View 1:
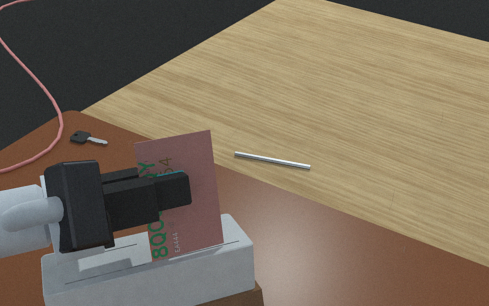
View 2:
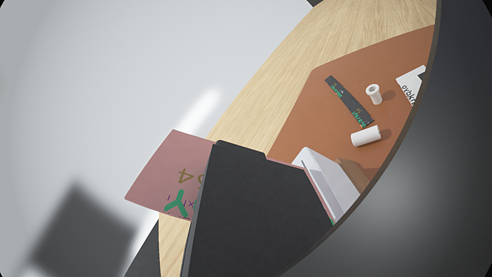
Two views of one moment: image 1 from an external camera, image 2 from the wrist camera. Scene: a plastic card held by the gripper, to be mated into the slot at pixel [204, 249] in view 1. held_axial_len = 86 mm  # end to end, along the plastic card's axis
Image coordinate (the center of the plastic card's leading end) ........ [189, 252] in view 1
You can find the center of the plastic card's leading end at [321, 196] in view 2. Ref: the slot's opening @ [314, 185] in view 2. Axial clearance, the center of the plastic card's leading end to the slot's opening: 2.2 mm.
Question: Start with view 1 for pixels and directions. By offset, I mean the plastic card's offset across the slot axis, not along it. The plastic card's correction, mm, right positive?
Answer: 11.2 mm

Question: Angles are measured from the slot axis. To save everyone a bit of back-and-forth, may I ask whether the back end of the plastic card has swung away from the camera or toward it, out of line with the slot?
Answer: Away

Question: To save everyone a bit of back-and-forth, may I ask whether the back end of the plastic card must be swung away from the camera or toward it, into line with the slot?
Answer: Toward

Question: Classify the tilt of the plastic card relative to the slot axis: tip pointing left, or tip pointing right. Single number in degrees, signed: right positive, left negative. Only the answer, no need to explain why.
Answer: 2

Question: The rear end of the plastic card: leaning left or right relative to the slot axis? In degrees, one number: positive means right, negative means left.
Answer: -2

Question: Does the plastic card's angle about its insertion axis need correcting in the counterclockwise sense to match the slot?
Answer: No.

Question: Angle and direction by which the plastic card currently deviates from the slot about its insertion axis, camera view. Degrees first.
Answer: 2° counterclockwise

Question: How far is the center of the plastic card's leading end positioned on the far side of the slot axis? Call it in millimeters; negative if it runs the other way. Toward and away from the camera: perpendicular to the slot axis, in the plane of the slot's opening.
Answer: -5.0
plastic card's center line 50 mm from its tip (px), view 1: [179, 186]
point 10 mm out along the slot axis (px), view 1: [203, 237]
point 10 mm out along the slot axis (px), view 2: [302, 181]
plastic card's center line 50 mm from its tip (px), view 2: [232, 177]
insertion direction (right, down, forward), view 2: [0.88, 0.40, 0.25]
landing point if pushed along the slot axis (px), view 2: [324, 197]
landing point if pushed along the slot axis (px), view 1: [189, 254]
